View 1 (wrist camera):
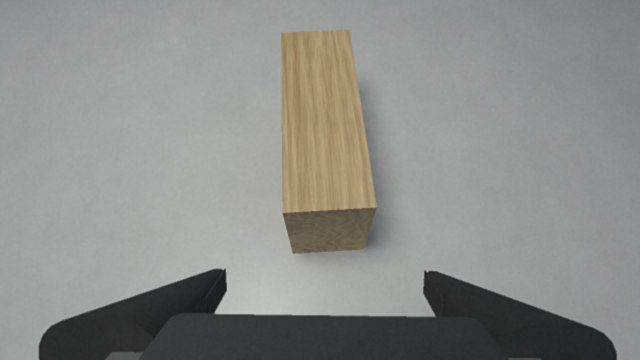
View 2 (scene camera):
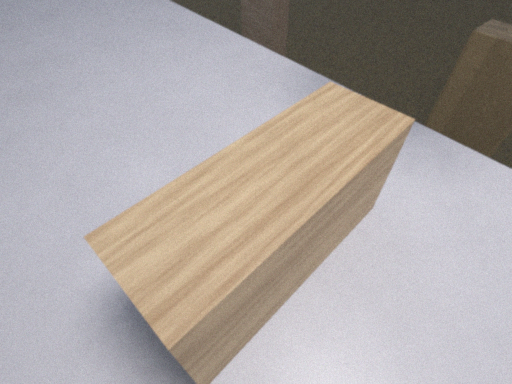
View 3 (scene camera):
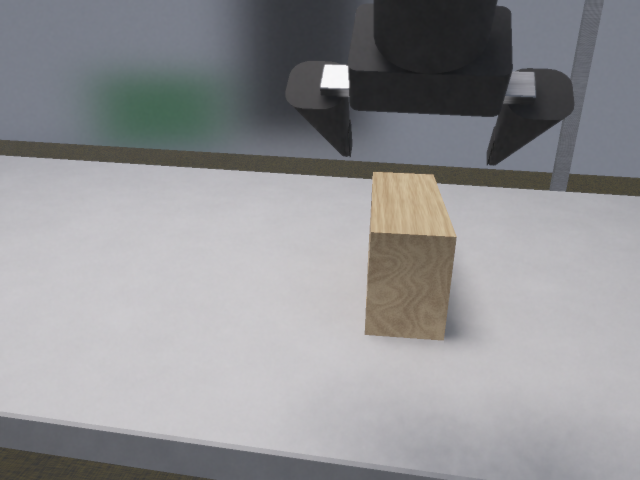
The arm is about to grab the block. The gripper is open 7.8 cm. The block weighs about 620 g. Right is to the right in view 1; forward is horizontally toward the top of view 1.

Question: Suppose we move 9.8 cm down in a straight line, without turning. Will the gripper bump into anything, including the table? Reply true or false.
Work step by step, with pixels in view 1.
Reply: Path of the gripper's tip: (324, 280) to (324, 317)
Height above the table: 16.4 cm to 6.5 cm
Nothing is in the way.
Answer: false
